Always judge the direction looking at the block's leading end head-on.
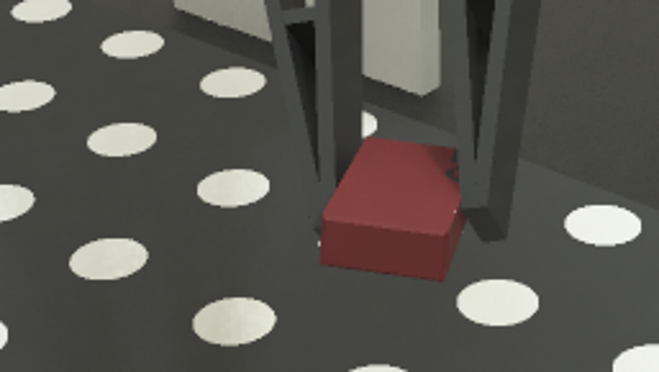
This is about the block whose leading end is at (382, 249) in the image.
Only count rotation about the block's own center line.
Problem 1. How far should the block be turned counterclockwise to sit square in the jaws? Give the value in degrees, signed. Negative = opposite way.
+16
